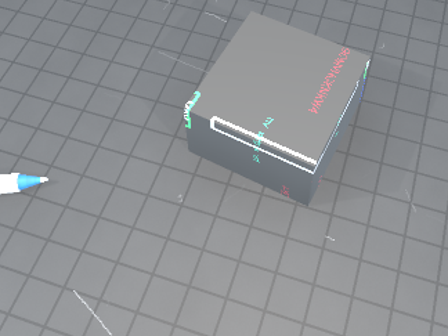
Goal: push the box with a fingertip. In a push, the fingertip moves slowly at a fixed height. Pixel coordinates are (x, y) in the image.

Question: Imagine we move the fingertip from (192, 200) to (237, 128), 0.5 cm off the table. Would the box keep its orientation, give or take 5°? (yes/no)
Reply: no
